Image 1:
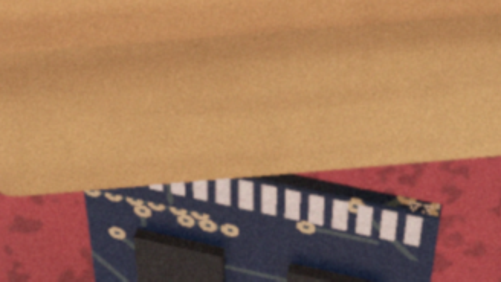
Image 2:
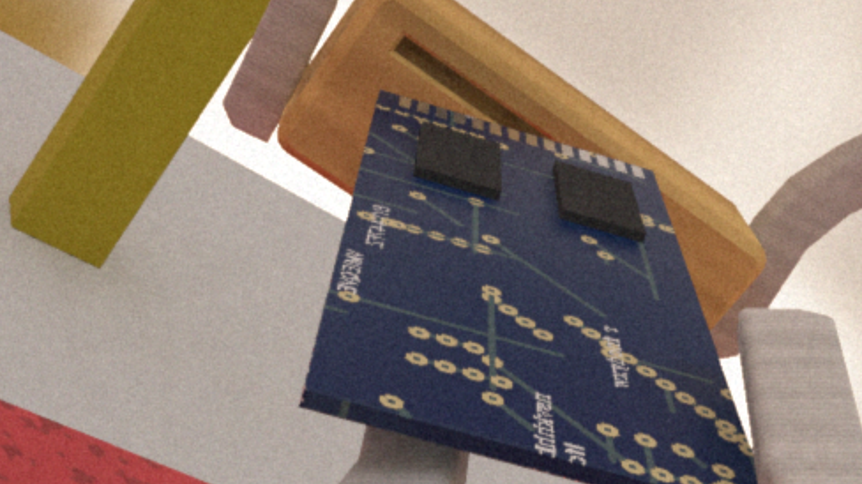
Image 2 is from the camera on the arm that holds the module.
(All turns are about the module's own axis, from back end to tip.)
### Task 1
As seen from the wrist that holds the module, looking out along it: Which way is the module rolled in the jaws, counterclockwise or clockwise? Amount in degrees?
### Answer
20° clockwise

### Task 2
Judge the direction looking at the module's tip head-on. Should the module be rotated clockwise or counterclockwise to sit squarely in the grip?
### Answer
clockwise

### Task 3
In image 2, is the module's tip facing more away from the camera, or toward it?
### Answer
away
